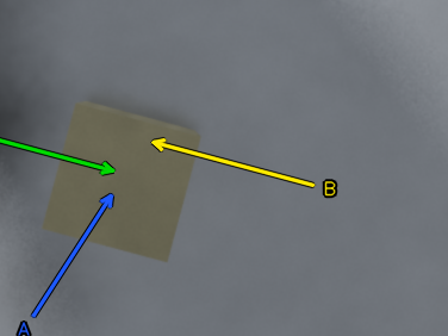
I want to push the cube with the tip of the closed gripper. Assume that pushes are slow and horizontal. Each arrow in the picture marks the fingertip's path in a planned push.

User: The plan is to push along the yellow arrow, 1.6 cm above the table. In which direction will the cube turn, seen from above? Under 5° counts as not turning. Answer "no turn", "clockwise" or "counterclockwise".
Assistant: counterclockwise
